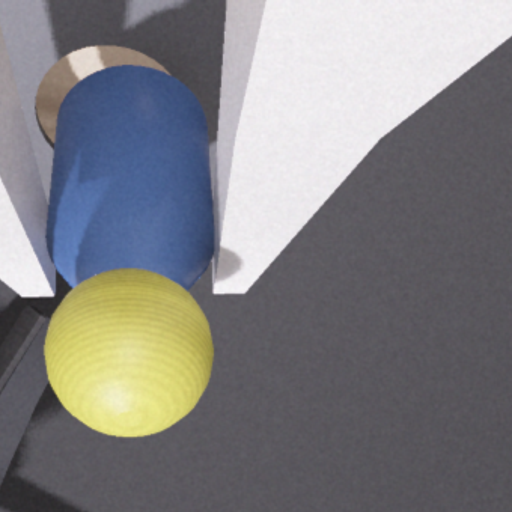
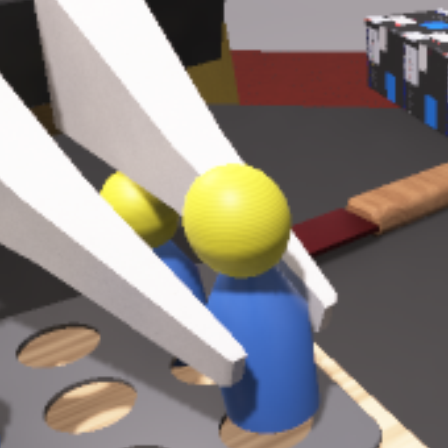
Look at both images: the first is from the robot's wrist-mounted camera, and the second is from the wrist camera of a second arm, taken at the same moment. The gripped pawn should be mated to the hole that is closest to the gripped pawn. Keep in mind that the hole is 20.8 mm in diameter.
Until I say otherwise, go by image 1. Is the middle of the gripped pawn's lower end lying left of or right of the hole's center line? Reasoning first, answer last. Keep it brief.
Leading end at (132, 130), hole at (111, 114)
Gap along the axis ≈ 3.6 mm
Pushed straight in, it lands at (132, 115)
Its miss has a component of 21.8 px right
Scale that way ≈ 7.23 px/mm
Offset = 21.8 / 7.23 = 3.0 mm
Answer: right
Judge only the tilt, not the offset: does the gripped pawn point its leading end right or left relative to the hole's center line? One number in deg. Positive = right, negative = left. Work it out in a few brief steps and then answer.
Leading end at (132, 130)
30 mm back along its center line: (130, 285)
If it were straight, that would be at (130, 285)
The difference has a component of 0.0 px left
At about 8.58 px/mm, that's 0.0 / 8.58 = 0.0 mm
Its tail end leans asin(0.0 / 30) = 0° that way
Answer: 0
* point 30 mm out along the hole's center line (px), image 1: (105, 263)
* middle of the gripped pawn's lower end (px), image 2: (273, 404)
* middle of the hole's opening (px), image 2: (265, 423)
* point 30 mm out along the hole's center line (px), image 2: (239, 301)
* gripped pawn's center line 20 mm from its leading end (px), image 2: (258, 324)
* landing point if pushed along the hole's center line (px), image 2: (276, 416)
